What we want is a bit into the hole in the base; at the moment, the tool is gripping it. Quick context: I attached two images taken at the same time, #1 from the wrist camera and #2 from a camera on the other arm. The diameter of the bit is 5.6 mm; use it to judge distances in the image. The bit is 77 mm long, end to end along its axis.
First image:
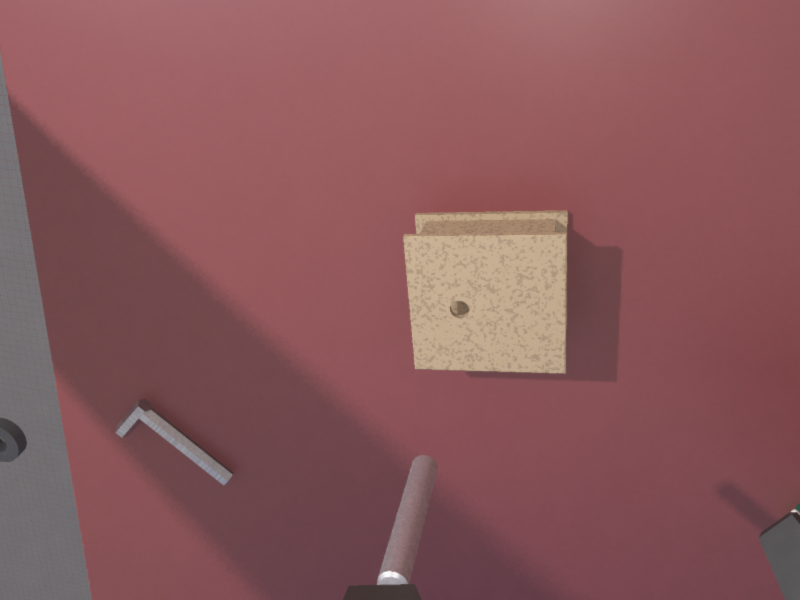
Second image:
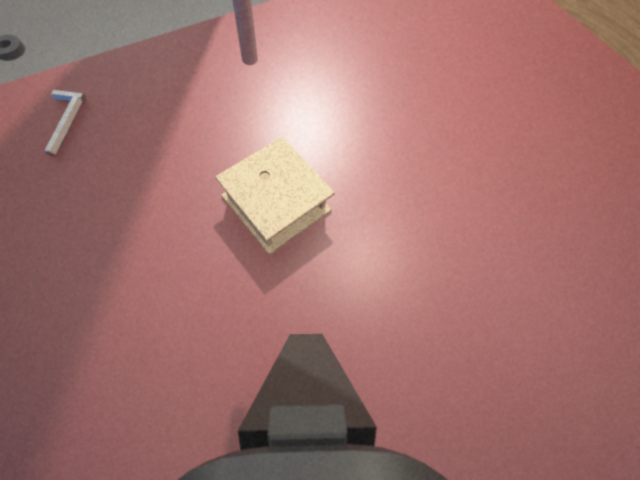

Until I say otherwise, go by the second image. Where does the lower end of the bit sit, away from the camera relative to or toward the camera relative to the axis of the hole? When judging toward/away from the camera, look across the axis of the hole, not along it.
toward

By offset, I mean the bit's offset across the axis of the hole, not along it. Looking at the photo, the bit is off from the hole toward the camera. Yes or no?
Yes
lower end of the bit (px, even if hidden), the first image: [425, 464]
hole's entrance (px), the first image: [459, 309]
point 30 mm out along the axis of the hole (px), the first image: [445, 358]
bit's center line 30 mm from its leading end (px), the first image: [397, 566]
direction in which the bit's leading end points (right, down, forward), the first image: [0.21, -0.43, 0.88]
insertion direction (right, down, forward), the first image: [0.21, -0.43, 0.88]
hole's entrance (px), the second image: [264, 175]
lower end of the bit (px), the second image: [250, 60]
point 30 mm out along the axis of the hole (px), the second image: [259, 139]
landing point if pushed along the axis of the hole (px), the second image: [265, 178]
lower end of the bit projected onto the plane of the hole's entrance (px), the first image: [466, 312]
